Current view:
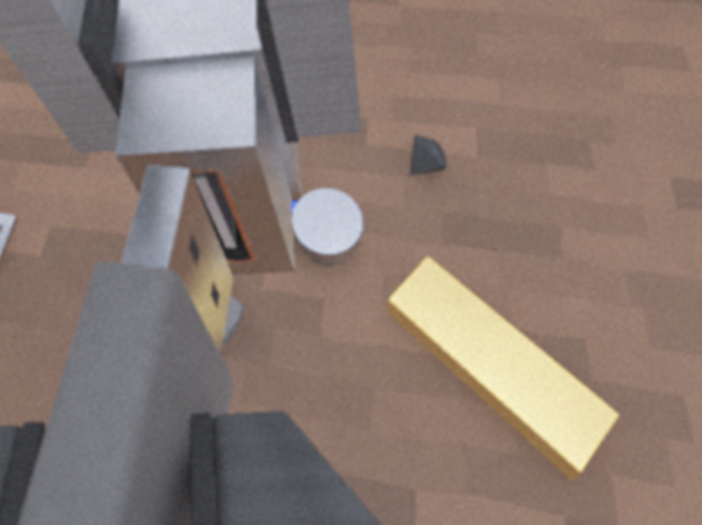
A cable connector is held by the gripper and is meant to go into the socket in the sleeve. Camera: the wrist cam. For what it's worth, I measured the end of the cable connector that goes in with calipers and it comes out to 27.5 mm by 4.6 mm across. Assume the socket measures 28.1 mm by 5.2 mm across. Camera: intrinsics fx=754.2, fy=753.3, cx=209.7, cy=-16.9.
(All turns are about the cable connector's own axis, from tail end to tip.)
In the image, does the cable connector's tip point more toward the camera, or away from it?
away

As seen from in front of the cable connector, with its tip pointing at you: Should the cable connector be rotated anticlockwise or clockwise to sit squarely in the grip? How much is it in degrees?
anticlockwise, 11 degrees

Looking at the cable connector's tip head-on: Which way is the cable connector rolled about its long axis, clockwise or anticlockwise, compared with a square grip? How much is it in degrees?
clockwise, 11 degrees

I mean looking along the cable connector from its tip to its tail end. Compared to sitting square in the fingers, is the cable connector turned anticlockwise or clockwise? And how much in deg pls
clockwise, 11 degrees

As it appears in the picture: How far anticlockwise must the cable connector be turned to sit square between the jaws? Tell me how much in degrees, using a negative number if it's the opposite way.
-11
